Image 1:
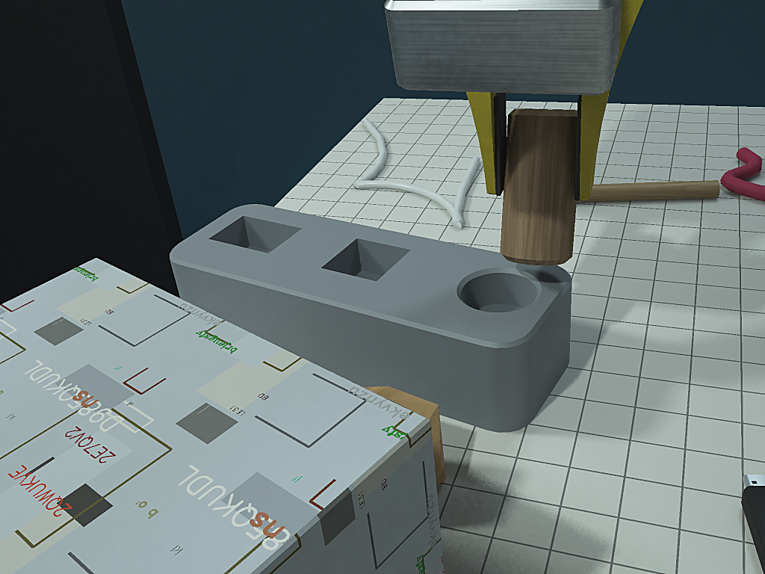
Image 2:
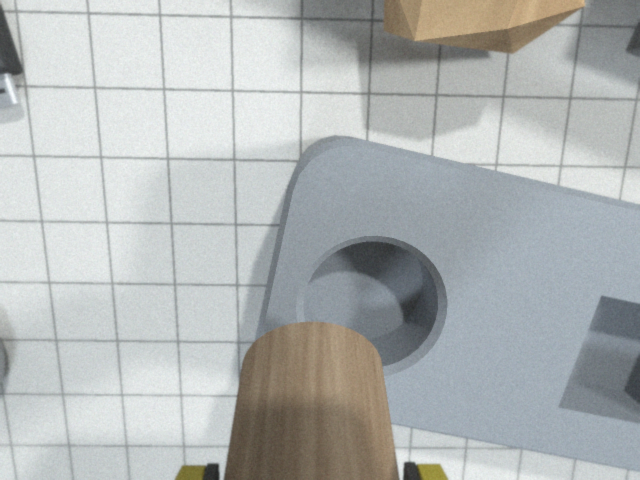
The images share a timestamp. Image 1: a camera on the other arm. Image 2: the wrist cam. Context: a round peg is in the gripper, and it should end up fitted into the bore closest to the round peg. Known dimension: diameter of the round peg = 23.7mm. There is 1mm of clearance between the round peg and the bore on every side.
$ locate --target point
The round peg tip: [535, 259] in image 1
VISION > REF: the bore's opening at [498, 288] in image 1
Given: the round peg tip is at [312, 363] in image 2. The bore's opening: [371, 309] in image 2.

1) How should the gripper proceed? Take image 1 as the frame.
Tilt the round peg's back end 4 degrees left and 20 degrees toward the camera, pivoting on its tip. Shift the round peg 12.2 mm left and 4.0 mm toward the camera. Then guide it straight in.
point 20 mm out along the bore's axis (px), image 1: [497, 236]
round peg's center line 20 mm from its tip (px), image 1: [539, 199]
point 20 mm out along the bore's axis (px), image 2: [388, 361]
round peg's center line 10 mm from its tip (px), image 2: [312, 413]
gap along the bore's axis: 8.8 mm
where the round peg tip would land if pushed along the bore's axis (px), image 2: [312, 341]
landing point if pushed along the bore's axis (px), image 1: [535, 282]

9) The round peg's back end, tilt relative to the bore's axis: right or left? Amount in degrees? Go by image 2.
left, 3 degrees

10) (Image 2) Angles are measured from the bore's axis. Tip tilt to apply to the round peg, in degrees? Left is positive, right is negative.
+3°
